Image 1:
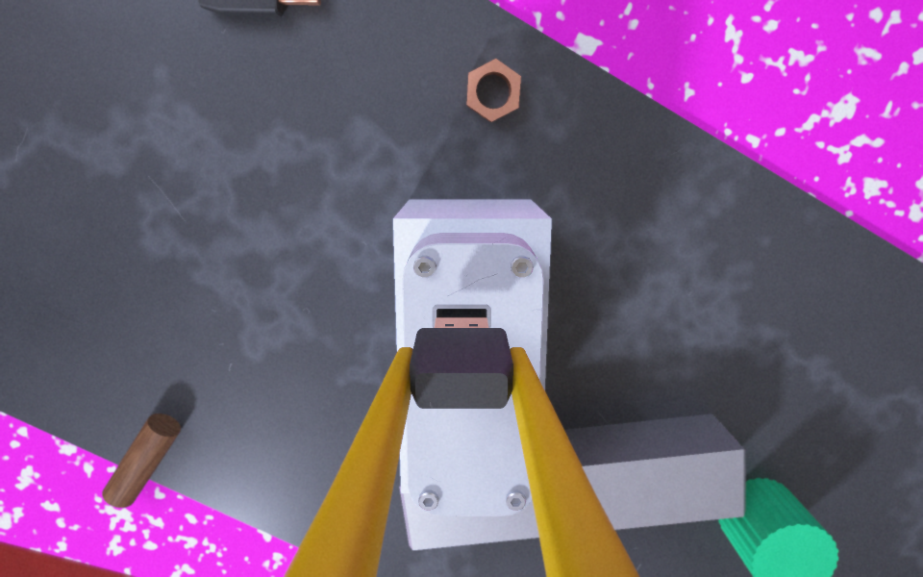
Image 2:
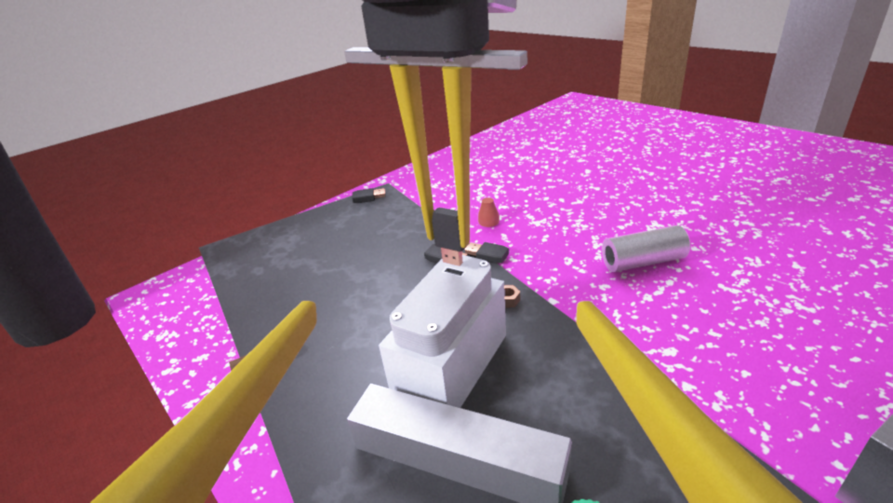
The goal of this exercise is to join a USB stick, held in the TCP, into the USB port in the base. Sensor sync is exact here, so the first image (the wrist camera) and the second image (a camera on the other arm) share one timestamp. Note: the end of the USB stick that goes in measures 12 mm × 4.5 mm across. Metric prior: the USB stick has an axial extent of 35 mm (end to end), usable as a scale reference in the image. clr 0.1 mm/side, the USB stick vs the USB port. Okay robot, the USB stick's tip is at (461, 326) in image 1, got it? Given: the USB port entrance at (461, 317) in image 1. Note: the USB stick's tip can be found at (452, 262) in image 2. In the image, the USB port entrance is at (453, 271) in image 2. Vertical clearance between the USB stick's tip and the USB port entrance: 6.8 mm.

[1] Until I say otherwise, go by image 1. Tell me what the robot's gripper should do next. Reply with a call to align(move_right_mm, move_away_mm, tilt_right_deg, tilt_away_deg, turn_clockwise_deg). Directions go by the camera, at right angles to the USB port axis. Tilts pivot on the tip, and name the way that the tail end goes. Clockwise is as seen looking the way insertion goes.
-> align(0.1, 0.0, 0, 0, 0)

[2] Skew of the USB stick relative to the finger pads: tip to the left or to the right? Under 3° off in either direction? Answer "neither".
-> neither
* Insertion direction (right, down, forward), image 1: [0.00, -0.25, 0.97]
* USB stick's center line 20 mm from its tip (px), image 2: (449, 234)
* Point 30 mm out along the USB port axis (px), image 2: (449, 229)
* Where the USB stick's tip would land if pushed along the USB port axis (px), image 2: (453, 271)
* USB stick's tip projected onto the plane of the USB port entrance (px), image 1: (461, 317)
